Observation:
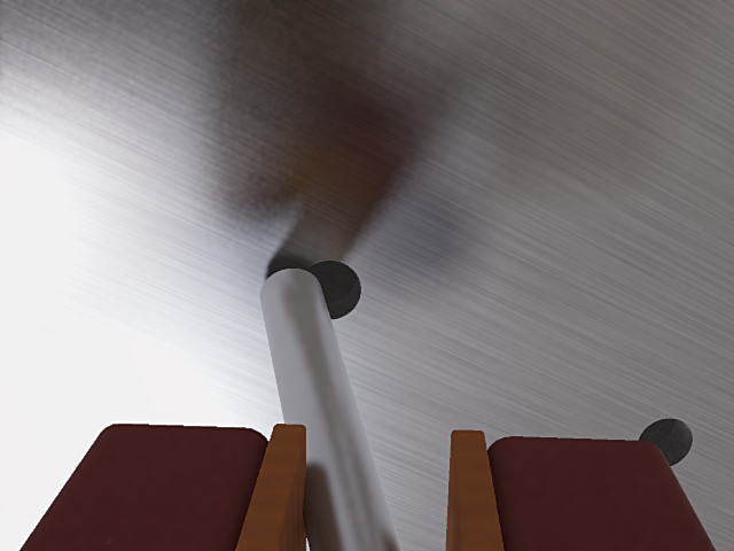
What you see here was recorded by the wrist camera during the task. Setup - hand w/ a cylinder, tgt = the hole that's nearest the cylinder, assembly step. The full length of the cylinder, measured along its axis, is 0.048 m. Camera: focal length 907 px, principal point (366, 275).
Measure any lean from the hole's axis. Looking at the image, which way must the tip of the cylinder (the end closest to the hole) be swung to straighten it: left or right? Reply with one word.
right

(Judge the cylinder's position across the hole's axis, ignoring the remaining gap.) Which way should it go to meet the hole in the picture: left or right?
Right

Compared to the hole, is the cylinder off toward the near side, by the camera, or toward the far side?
Toward the near side, 0.6 mm.

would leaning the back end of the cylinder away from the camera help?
no

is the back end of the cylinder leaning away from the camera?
yes
